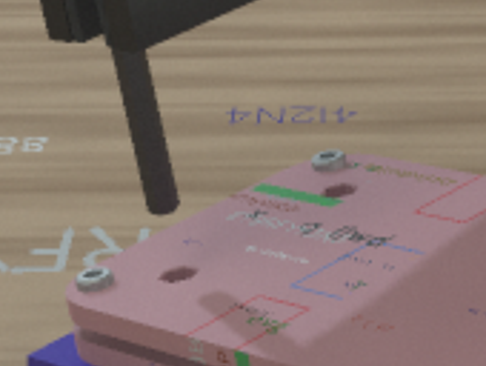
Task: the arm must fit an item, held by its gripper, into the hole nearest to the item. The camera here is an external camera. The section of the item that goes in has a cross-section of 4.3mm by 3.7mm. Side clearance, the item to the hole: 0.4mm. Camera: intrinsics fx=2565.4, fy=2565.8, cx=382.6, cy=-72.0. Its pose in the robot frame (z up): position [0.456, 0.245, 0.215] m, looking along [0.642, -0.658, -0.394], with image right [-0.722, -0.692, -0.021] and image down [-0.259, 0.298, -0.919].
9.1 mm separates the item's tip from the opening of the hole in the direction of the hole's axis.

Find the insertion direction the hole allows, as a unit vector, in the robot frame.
[-0.20, 0.00, -0.98]
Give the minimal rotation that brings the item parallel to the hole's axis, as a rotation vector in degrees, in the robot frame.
[4, 3, -1]
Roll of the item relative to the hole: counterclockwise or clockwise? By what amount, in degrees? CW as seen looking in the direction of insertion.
Can't tell exactly from this view: somewhere between 9° clockwise and 32° counterclockwise. A closer look or another angle would help.
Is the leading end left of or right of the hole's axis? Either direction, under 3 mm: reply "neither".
neither
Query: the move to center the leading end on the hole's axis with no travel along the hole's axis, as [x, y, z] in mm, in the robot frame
[-0.1, -0.1, 0.0]
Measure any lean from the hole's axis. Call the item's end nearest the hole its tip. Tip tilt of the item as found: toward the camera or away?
As found, the tip is tilted 5° away from the camera.
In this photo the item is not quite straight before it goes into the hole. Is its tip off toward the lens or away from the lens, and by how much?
Away from the lens, 5°
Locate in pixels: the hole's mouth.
(178, 274)
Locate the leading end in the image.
(164, 209)
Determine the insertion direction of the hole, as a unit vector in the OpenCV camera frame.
[0.16, 0.95, 0.26]
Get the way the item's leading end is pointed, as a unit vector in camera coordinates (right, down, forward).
[0.17, 0.93, 0.34]
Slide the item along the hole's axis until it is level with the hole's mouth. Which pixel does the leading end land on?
(177, 274)
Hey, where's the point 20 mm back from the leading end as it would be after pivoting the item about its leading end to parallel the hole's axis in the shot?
(135, 63)
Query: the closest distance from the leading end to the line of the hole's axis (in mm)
0.2 mm
